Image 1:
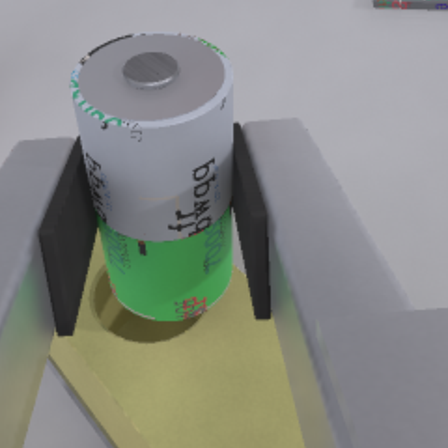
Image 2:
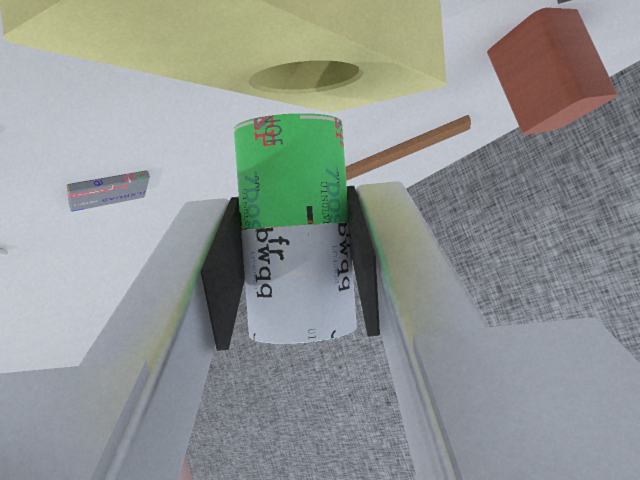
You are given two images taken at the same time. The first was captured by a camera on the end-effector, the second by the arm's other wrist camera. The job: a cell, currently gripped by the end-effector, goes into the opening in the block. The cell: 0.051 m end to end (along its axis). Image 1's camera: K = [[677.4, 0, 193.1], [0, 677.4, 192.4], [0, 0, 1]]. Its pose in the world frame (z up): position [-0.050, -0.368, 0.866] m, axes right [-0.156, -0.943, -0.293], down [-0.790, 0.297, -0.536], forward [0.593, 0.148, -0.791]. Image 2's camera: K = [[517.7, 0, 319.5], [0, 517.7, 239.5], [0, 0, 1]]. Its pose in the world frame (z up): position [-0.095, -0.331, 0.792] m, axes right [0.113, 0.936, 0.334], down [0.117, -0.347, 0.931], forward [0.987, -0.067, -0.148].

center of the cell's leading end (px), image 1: (170, 270)
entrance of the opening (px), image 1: (151, 290)
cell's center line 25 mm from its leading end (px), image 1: (162, 186)
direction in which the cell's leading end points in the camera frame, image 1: [0.04, 0.71, 0.71]
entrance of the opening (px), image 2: (306, 78)
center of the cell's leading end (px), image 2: (288, 125)
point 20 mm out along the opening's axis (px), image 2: (312, 159)
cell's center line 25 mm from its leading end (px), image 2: (295, 229)
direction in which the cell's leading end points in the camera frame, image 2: [-0.07, -1.00, -0.02]
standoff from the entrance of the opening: 11.7 mm
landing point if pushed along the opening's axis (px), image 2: (283, 75)
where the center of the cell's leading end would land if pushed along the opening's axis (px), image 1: (174, 303)

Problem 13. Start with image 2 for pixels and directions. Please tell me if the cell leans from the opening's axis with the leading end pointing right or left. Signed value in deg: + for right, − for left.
1

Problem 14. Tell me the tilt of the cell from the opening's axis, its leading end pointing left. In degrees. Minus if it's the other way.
-1

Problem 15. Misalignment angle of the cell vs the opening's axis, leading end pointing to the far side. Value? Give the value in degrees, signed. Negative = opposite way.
1

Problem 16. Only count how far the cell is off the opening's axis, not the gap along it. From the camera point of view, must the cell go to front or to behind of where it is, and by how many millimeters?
To behind, 4.1 mm

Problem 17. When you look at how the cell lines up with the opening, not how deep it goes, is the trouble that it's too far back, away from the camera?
No
